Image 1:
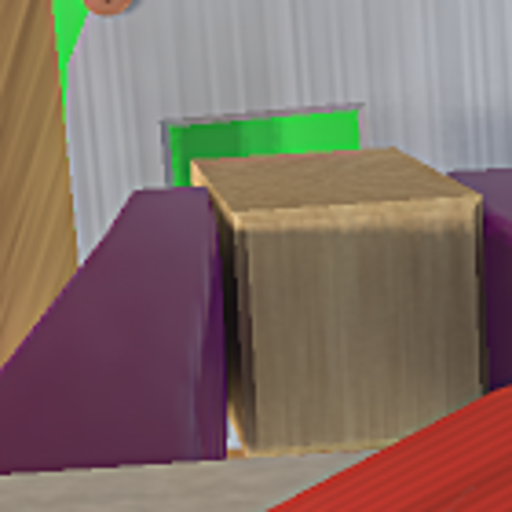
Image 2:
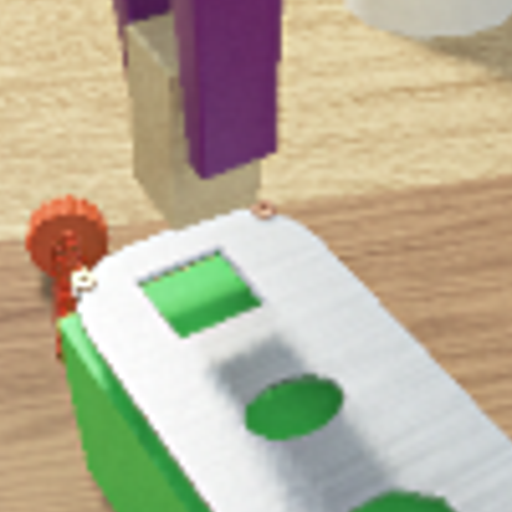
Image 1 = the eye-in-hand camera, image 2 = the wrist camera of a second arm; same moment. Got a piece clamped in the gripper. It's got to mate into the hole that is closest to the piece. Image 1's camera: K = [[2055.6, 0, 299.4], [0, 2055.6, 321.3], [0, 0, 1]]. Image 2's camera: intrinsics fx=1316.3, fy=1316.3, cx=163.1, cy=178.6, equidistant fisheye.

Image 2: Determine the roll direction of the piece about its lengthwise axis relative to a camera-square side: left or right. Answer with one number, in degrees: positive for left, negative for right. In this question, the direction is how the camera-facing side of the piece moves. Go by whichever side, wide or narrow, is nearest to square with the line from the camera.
-26.4
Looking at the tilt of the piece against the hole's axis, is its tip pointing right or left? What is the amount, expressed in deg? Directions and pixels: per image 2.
Left, 2.1°
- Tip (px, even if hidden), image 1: [297, 253]
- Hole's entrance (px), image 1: [272, 213]
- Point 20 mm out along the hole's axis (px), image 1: [291, 247]
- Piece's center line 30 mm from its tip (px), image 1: [349, 310]
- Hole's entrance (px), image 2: [200, 290]
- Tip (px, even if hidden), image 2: [195, 193]
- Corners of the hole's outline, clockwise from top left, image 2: [137, 280], [217, 247], [264, 301], [180, 337]
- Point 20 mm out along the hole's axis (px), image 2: [195, 219]
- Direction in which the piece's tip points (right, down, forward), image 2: [0.03, 0.77, 0.64]
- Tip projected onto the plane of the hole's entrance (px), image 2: [202, 289]
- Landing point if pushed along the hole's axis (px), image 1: [270, 208]
